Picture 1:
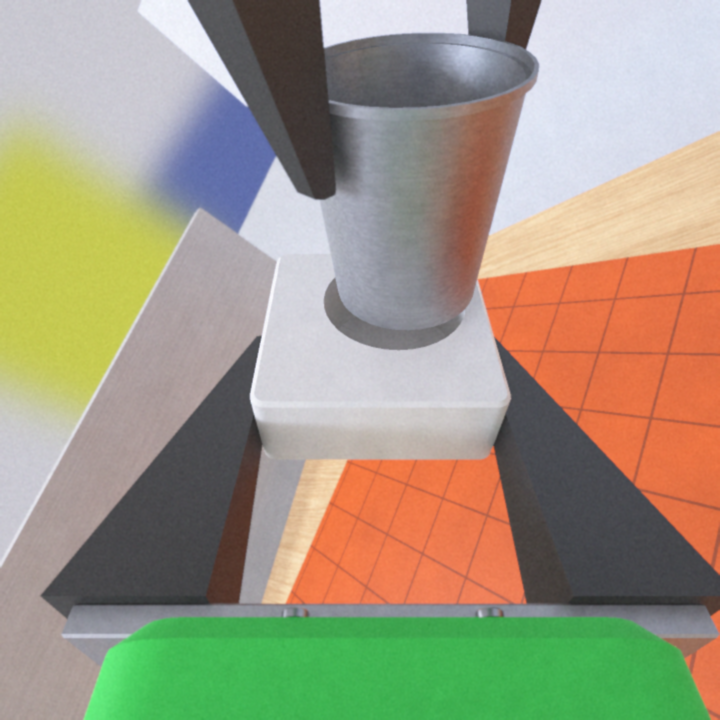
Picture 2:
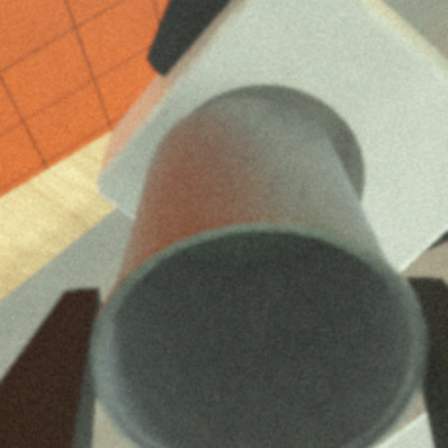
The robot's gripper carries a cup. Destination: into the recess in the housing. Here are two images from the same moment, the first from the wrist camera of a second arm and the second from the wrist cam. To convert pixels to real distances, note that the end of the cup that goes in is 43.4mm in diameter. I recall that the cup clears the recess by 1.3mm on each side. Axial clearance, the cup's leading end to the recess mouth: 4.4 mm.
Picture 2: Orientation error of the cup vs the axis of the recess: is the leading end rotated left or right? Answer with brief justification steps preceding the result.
Leading end at (243, 190)
50 mm back along its center line: (255, 324)
If it were straight, that would be at (243, 316)
The difference has a component of 11.6 px right
At about 5.7 px/mm, that's 11.6 / 5.7 = 2.0 mm
Its tail end leans asin(2.0 / 50) = 2° that way, so its leading end points left
Answer: left
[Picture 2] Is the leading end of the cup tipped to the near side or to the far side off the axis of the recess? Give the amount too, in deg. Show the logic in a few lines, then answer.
Leading end at (243, 190)
50 mm back along its center line: (255, 324)
If it were straight, that would be at (243, 316)
The difference has a component of 8.4 px to the far side
At about 4.71 px/mm, that's 8.4 / 4.71 = 1.8 mm
Its tail end leans asin(1.8 / 50) = 2° that way, so its leading end points to the near side
Answer: near side, 2 degrees
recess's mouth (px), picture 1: (394, 299)
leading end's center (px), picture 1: (405, 283)
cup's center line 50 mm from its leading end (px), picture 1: (409, 121)
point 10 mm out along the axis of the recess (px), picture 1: (396, 274)
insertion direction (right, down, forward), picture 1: [0.00, 0.69, 0.72]
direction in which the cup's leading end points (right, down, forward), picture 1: [0.05, 0.69, 0.72]
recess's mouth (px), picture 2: (262, 182)
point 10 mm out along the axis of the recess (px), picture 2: (263, 203)
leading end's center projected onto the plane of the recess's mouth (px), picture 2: (243, 181)
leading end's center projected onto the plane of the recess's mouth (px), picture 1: (404, 294)
